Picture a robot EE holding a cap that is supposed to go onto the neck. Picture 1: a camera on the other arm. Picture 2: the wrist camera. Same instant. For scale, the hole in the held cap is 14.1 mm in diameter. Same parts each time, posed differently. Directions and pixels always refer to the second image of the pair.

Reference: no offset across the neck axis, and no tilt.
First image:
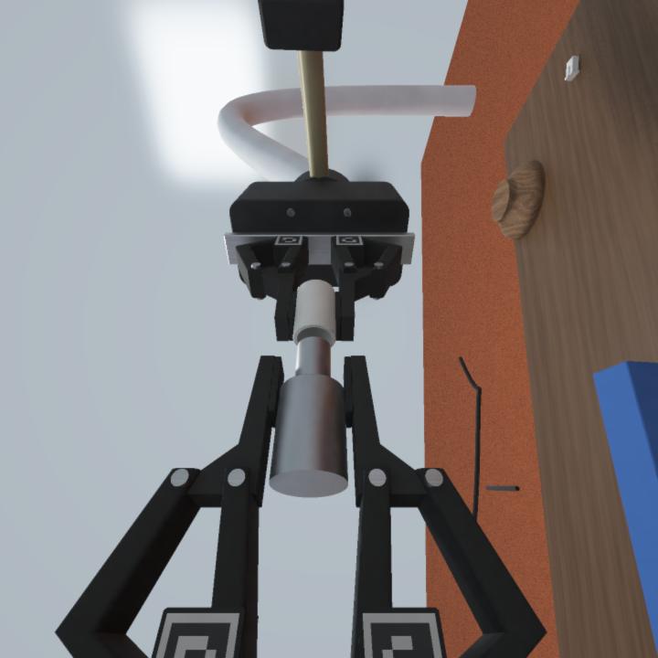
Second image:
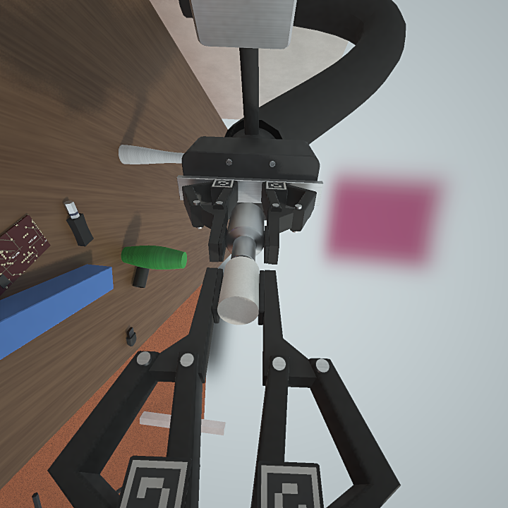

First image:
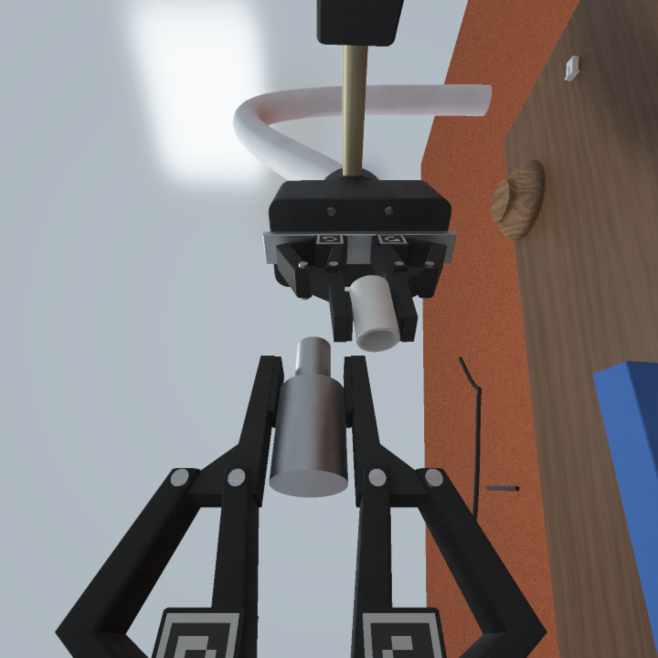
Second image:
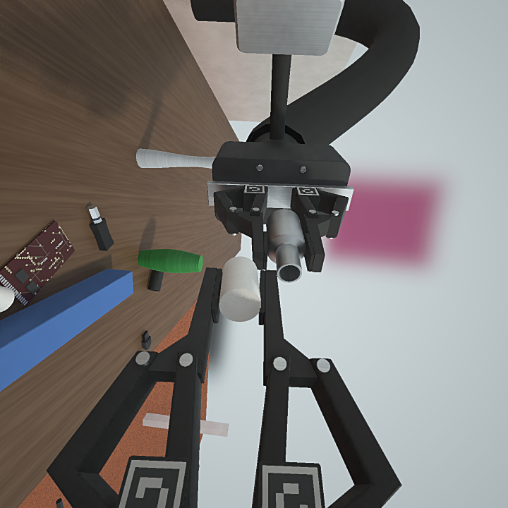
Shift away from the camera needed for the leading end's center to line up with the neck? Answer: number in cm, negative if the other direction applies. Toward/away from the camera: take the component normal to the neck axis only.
0.33
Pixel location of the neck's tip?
(289, 273)
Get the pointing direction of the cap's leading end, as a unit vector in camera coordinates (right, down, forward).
[-0.05, -0.46, 0.89]

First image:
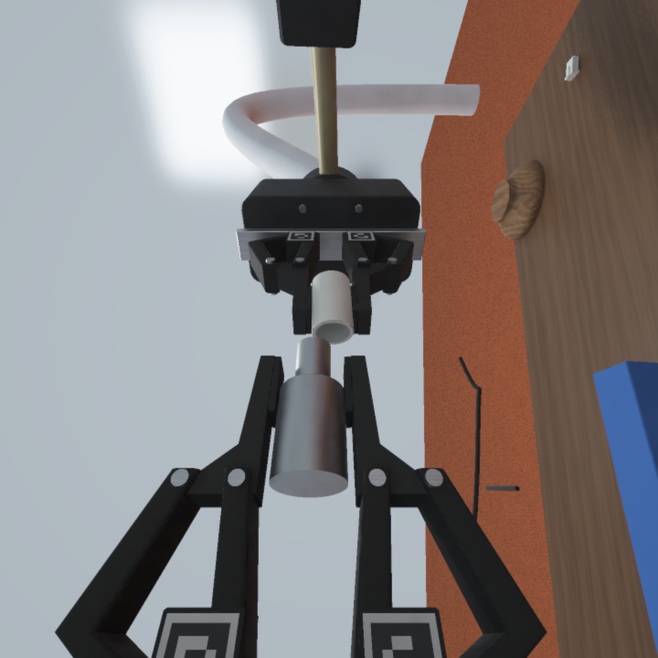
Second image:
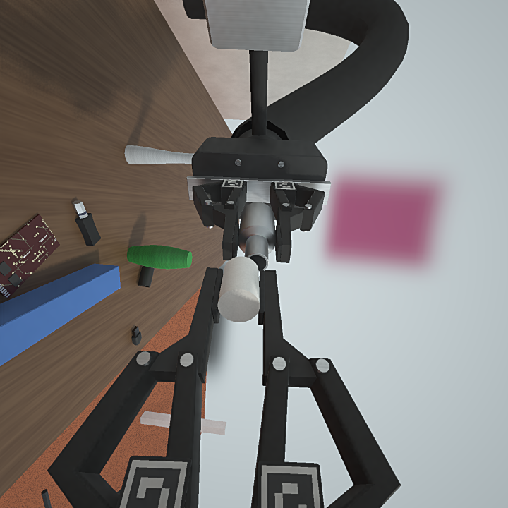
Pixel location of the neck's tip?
(256, 263)
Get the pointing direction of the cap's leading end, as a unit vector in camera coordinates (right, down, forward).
[0.00, -0.47, 0.88]

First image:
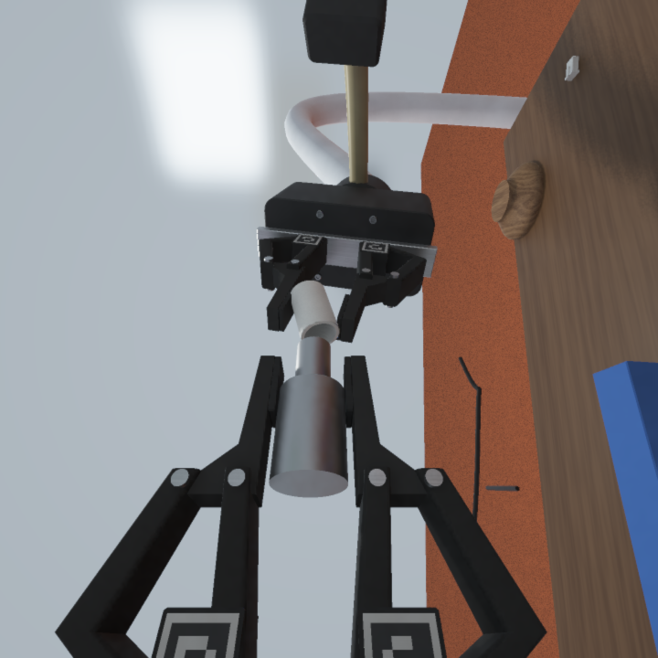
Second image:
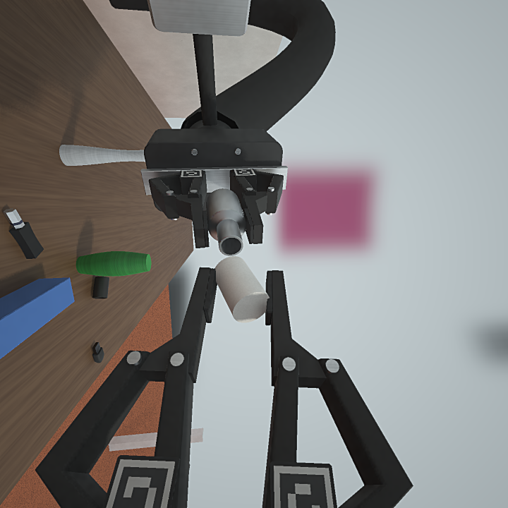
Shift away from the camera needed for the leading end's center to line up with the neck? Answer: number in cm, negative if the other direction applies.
-0.60
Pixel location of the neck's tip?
(231, 246)
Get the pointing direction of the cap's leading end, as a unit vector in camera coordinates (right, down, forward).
[-0.41, -0.54, 0.74]

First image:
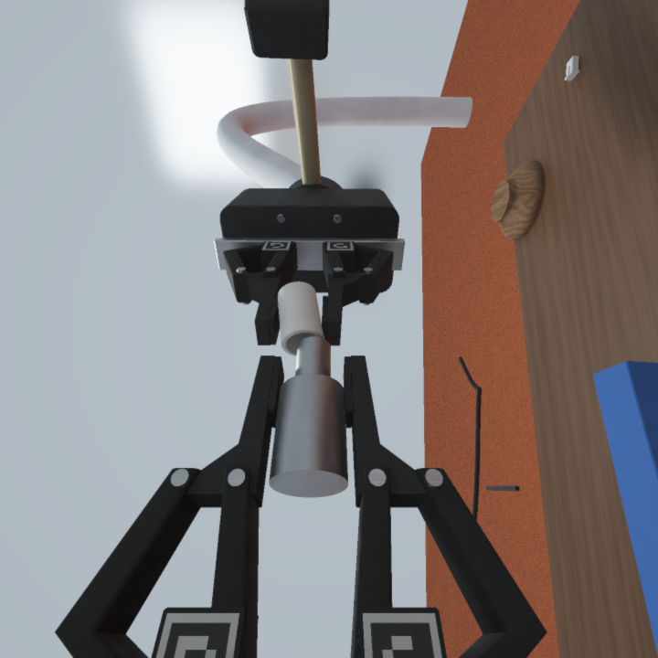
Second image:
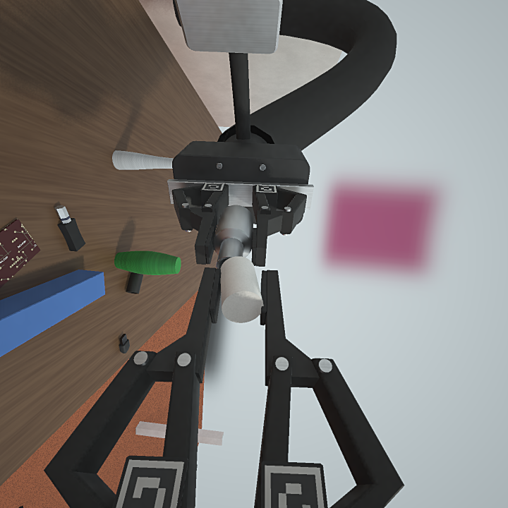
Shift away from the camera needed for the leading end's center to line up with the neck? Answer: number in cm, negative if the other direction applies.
0.00
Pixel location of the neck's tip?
(229, 266)
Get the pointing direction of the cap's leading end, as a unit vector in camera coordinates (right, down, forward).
[-0.13, -0.51, 0.85]

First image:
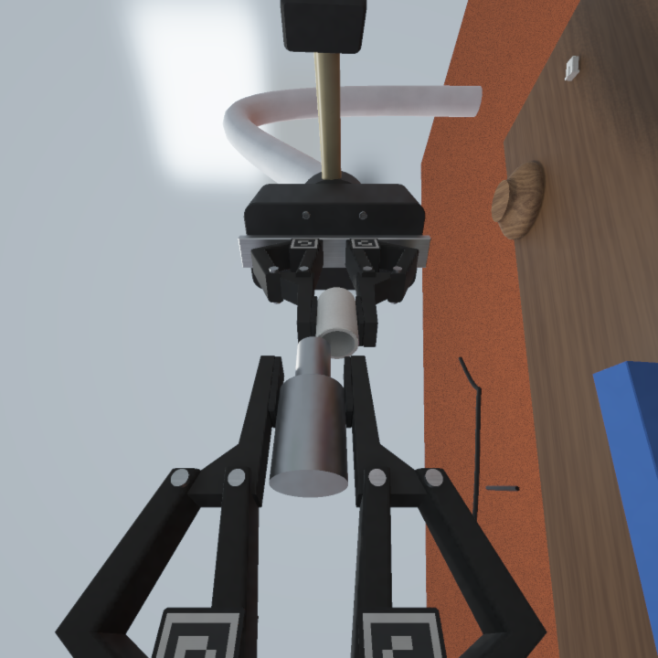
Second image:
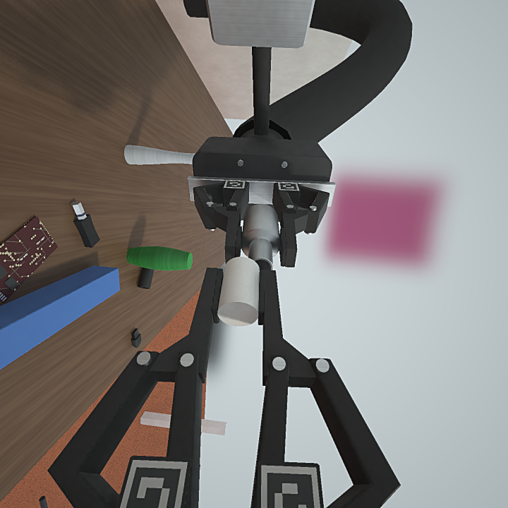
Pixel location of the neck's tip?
(260, 268)
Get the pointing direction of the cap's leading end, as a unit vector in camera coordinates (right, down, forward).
[0.03, -0.66, 0.75]
